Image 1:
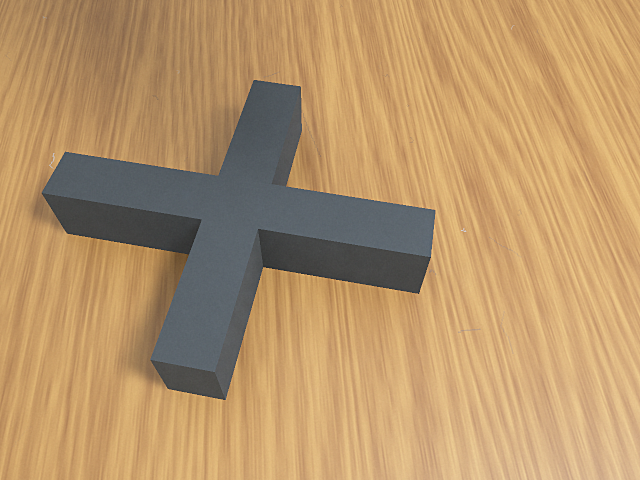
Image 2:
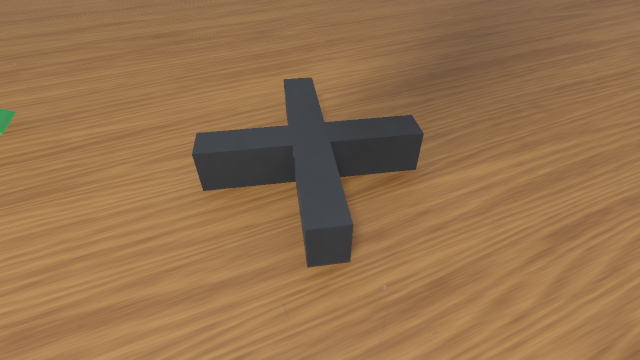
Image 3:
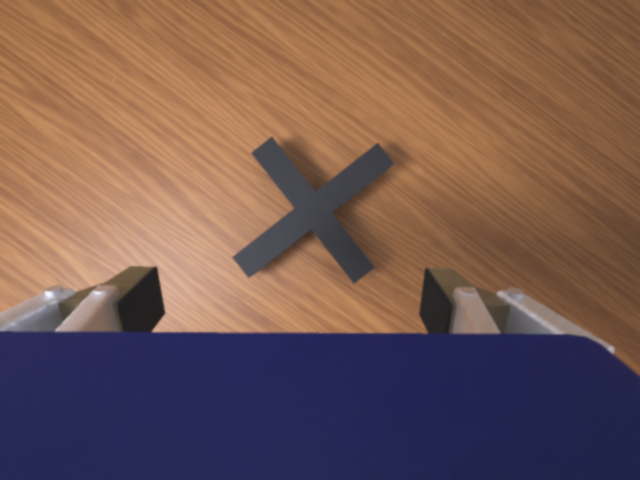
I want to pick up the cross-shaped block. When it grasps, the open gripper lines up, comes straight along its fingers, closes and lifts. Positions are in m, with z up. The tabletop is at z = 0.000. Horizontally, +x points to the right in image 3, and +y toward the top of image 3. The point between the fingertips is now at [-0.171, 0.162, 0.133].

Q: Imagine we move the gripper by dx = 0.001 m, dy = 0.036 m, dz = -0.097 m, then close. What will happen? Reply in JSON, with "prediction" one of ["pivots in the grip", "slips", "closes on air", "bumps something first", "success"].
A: {"prediction": "closes on air"}

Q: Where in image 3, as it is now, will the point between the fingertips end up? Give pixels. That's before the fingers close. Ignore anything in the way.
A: [303, 212]

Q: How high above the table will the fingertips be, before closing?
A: 0.036 m

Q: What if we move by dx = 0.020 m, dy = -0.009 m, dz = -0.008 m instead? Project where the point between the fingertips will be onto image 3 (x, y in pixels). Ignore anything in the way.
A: [342, 310]

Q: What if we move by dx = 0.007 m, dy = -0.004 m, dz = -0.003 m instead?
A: [309, 300]

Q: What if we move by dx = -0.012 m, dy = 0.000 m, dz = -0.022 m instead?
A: [268, 283]

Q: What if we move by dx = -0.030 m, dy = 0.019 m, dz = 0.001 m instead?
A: [214, 241]

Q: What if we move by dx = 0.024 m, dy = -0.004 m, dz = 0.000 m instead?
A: [352, 301]

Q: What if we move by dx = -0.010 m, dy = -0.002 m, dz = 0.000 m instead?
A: [267, 297]

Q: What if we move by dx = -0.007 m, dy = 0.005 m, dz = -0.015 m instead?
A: [279, 273]

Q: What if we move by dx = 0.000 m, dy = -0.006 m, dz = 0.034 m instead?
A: [283, 330]
